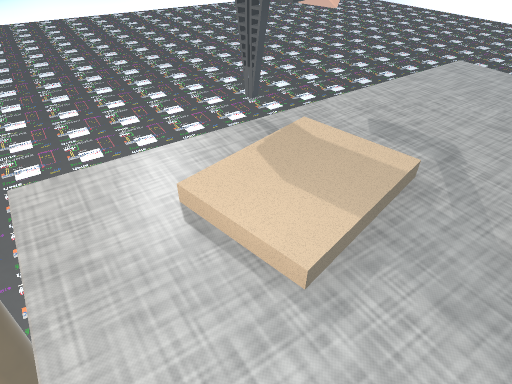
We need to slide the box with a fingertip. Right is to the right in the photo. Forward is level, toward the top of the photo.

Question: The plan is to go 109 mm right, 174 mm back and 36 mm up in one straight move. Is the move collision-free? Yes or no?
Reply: Yes
